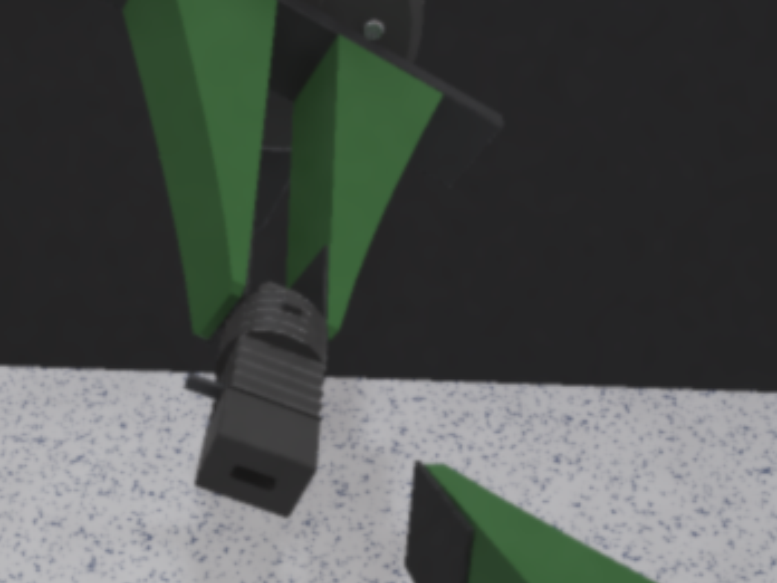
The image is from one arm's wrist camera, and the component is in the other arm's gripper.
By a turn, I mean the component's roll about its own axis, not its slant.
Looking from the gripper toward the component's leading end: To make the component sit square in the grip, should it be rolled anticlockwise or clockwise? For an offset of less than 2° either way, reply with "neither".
Anticlockwise
